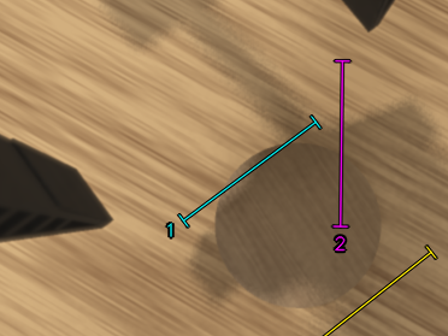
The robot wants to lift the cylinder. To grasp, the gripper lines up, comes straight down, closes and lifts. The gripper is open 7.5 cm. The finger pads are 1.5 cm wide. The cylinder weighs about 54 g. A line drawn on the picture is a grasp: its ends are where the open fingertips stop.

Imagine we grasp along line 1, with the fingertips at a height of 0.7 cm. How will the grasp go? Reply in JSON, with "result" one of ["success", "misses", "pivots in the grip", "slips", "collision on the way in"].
{"result": "slips"}
